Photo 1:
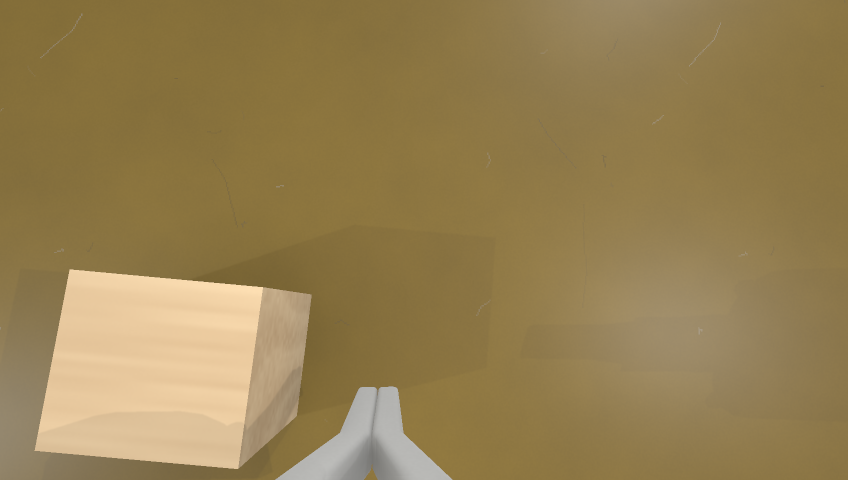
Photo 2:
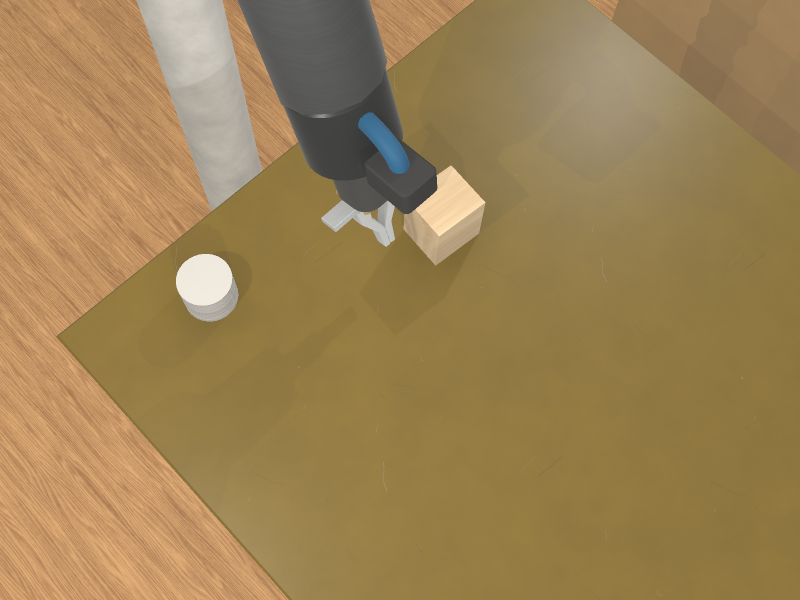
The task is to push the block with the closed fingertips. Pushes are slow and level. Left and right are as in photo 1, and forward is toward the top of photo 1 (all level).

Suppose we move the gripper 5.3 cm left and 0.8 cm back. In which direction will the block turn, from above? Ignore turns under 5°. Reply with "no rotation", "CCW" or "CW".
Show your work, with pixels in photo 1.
The push goes from (378, 405) to (178, 437).
In photo 1, it goes mostly left.
The center of mass is at (203, 355). Projected to the push's height, it's at (176, 361).
The push's line passes below the center of mass.
Pushing left, below the center of mass, turns it clockwise.
Answer: CW

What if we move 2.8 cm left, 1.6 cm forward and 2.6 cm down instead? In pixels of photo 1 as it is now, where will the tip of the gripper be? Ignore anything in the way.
(298, 338)

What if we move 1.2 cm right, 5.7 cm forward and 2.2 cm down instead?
(420, 214)

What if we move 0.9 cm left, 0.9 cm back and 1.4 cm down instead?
(351, 427)

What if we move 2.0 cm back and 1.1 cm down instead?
(380, 470)
